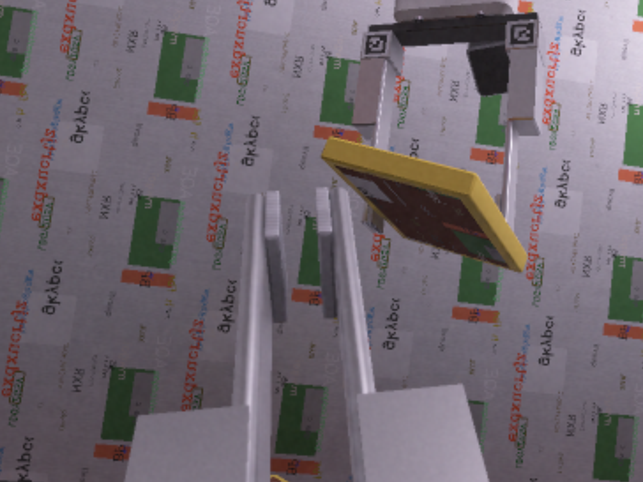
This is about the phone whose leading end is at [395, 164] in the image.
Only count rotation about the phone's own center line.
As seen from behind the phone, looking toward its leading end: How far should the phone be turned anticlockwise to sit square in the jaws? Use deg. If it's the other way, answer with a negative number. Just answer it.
-15
